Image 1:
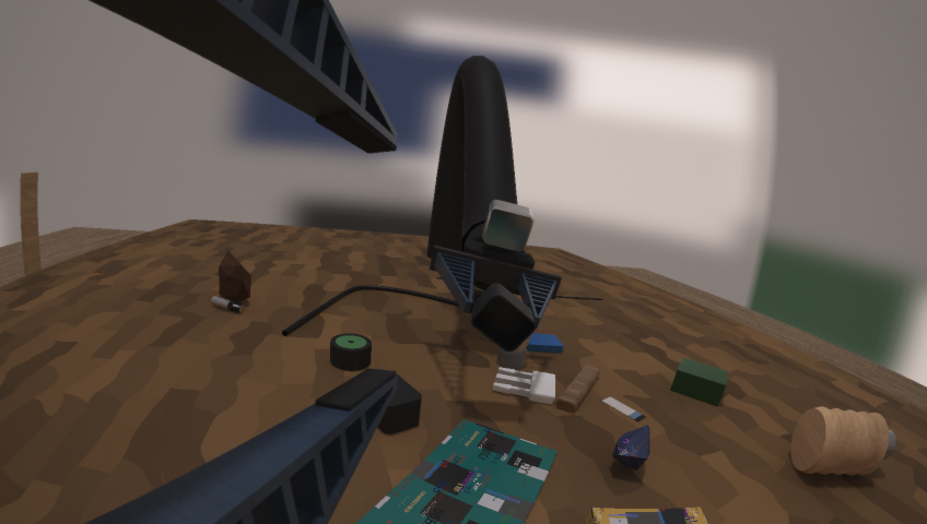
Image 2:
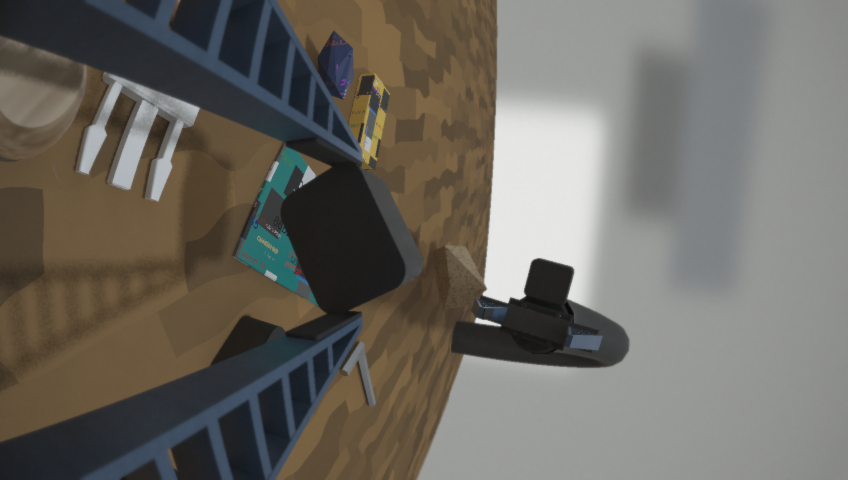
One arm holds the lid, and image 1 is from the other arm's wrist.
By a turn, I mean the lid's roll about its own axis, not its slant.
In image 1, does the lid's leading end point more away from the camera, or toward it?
Toward

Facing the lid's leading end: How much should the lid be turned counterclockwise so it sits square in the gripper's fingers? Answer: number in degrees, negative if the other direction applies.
26

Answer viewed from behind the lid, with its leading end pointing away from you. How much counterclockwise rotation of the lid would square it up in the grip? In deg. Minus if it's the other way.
-26

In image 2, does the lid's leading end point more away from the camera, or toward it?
Away
